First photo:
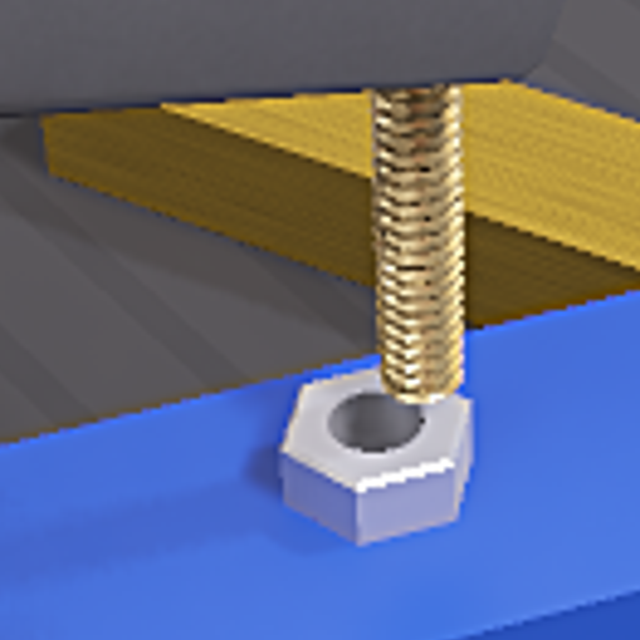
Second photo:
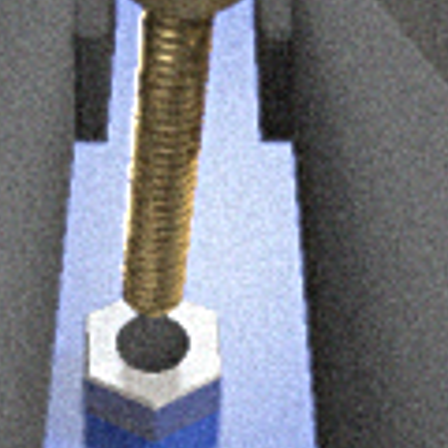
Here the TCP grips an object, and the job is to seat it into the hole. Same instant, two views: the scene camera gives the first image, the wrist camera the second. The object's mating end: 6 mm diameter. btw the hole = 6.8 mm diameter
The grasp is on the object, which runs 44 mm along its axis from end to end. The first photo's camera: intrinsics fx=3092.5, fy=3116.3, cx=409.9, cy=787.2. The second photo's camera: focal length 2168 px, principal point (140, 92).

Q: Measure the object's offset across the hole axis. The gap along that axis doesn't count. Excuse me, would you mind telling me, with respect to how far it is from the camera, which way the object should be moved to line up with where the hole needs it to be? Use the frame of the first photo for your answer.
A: Nearer the camera
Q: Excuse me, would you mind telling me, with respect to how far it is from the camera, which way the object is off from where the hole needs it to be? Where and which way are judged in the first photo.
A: Too far from the camera
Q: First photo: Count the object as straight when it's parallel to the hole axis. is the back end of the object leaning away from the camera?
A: no
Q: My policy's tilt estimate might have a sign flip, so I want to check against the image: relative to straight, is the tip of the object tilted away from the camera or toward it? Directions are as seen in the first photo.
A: The tip is tilted away from the camera.
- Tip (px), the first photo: (420, 378)
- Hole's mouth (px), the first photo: (375, 421)
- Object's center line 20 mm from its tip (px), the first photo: (416, 143)
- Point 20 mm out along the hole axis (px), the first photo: (363, 181)
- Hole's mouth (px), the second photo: (152, 342)
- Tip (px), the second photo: (152, 293)
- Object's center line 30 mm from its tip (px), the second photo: (174, 57)
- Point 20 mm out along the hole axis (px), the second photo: (154, 195)
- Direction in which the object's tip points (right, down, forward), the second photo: [-0.06, 0.70, 0.71]
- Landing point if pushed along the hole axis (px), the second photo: (152, 312)
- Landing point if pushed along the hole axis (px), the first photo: (422, 410)
